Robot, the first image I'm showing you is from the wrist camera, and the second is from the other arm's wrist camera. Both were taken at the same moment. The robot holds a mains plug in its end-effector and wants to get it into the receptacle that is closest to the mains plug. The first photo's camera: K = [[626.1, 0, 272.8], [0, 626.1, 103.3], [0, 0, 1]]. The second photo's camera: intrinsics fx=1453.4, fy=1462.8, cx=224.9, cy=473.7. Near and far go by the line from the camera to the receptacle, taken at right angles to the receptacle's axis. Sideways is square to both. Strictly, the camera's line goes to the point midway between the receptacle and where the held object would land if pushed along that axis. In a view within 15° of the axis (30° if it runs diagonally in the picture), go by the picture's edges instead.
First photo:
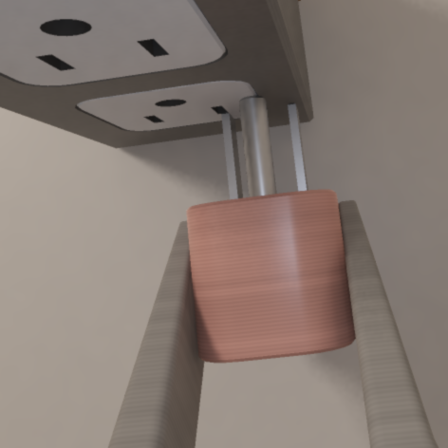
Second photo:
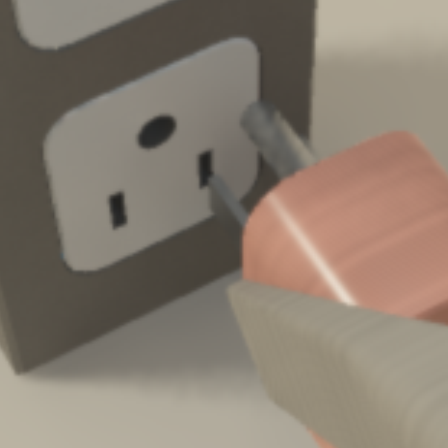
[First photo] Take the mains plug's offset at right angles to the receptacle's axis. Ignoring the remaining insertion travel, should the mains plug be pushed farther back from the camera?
No.
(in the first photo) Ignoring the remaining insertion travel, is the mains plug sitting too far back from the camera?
Yes.
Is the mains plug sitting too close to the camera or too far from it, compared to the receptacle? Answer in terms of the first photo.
Too far
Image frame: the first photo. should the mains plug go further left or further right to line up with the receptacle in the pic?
further left
